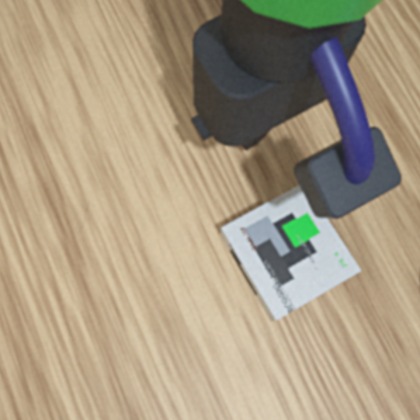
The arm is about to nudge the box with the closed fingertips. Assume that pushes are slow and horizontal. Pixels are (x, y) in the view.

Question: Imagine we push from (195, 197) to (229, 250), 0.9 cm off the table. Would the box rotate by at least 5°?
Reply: Yes
